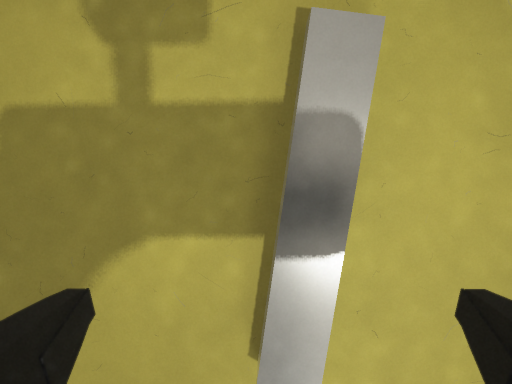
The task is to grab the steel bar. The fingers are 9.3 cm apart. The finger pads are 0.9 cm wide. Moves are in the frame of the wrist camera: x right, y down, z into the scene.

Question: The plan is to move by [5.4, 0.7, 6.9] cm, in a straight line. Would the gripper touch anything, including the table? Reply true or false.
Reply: false
